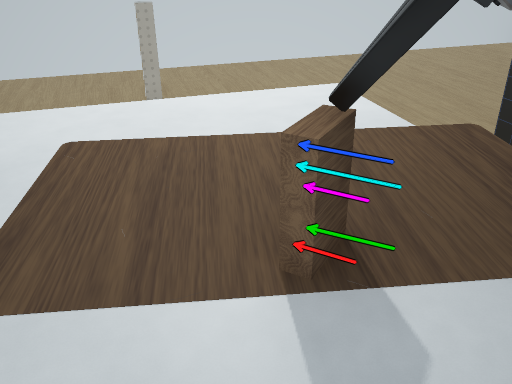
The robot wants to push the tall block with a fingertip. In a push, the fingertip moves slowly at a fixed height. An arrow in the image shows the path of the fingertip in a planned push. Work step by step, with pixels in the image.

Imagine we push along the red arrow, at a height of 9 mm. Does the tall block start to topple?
Center of mass: (317, 190)
Path: (354, 262) to (295, 244)
The push is 9 mm up, and the edge of the base is 12 mm past the center of mass.
Tipping takes table friction over about 1.3, and most tables have less.
Answer: No.
